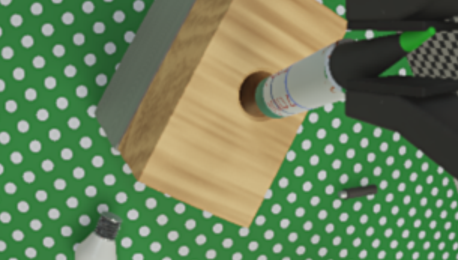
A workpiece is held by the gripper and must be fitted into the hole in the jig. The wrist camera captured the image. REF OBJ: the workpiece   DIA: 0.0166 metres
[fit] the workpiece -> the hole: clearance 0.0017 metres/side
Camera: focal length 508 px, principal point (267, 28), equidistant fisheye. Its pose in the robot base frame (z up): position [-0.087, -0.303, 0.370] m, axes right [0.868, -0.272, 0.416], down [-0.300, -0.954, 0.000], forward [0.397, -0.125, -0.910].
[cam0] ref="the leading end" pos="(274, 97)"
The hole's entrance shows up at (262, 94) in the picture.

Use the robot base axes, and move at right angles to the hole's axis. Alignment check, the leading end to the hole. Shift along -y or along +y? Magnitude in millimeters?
-y, 2.4 mm

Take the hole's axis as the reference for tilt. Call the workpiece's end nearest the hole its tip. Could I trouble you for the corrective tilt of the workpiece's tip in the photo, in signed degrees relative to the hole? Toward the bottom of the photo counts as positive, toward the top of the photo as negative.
-14°

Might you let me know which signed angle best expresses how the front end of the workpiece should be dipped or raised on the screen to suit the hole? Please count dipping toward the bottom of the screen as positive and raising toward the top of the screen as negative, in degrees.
-14°

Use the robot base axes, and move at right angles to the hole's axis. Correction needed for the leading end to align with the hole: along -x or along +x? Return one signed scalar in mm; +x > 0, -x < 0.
3.0

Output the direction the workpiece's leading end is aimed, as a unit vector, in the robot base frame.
[-0.04, -0.28, -0.96]

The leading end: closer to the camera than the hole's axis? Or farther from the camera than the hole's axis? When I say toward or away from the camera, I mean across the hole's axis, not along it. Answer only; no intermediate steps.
closer

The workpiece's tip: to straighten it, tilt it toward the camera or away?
Toward, by 7°.

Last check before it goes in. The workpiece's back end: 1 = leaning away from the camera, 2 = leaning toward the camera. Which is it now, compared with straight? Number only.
2

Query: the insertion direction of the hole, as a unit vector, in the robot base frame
[0.00, 0.00, -1.00]
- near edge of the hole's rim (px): (241, 88)
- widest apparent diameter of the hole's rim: 47 px
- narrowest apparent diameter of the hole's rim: 43 px
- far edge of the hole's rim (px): (282, 100)
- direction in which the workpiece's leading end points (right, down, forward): [-0.36, 0.28, 0.89]
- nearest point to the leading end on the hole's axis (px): (283, 100)
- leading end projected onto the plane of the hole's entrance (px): (254, 91)
